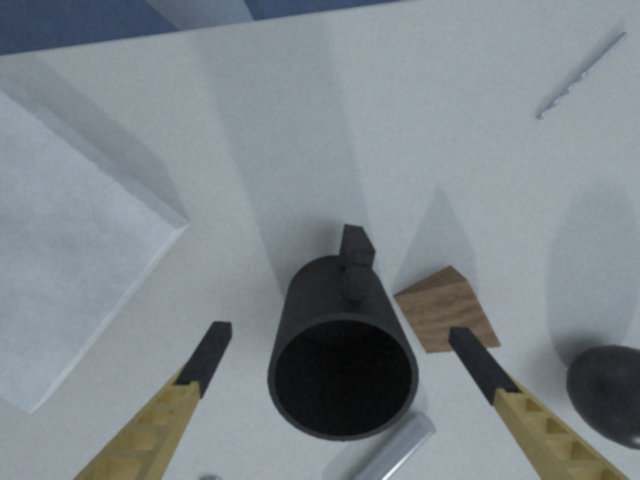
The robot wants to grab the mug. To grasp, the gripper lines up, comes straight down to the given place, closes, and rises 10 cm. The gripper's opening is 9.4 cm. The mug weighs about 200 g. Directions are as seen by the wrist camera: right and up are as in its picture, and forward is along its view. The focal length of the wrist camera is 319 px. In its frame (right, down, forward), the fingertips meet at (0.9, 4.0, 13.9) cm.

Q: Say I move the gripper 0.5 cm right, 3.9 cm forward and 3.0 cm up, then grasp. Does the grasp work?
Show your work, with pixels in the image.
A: Open fingertips: (260, 255) and (428, 259)
Their height above the table: 5.3 cm
Way in: clear.
The fingers overlap it by 2.2 cm from their tips.
Width at the pads: 1.1 cm
Once gripped, the pads press on it head-on.
Weight: about 200 g
Center of mass: (339, 319), 4.9 cm horizontally from the middle of where it's gripped
The pads can hold that.
Answer: Yes.

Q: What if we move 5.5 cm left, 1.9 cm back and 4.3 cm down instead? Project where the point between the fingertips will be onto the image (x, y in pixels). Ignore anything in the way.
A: (197, 462)

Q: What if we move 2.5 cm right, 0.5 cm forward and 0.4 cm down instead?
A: (395, 338)
